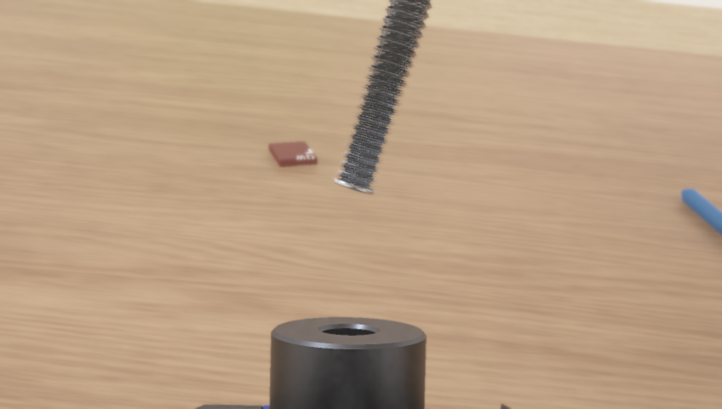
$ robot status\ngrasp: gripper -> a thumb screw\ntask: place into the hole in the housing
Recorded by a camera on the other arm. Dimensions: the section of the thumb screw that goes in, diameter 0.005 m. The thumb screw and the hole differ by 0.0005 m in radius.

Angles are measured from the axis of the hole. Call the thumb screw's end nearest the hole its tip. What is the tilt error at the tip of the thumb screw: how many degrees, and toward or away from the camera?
4° away from the camera

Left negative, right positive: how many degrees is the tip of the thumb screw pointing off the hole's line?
-16°

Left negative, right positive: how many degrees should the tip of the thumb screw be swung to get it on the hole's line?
16°

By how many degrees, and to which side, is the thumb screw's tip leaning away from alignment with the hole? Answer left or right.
16 degrees, left

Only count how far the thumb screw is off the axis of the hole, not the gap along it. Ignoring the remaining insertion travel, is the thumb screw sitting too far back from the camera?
Yes.

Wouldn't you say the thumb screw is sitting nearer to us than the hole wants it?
No

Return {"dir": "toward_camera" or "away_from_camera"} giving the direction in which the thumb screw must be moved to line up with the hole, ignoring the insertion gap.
{"dir": "toward_camera"}
